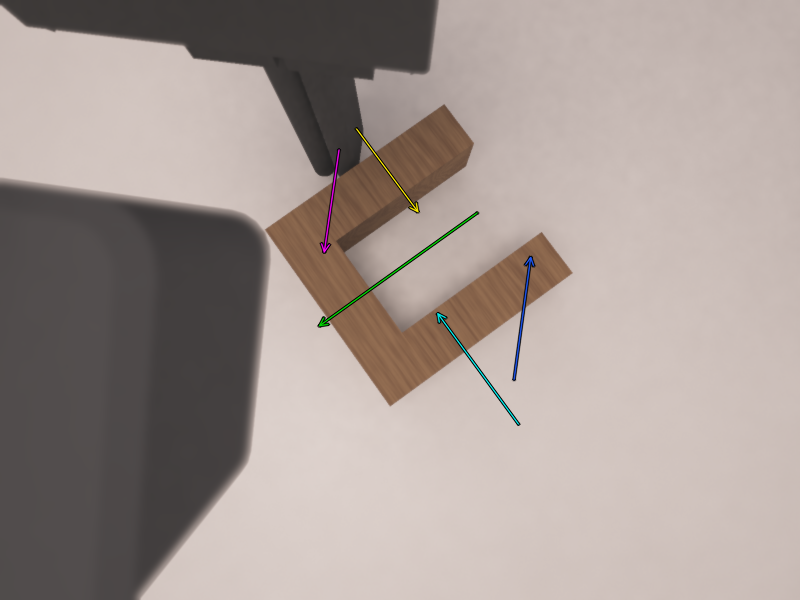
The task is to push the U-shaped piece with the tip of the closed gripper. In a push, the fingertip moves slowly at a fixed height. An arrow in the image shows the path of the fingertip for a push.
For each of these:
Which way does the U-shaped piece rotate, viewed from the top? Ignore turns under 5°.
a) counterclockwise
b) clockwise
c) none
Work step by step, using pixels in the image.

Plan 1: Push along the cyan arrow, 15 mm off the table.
Center of mass: [403, 266]
Path: [518, 424] to [437, 313]
The line of the push goes through the center of mass.
That leaves almost no lever to turn it.
Answer: c
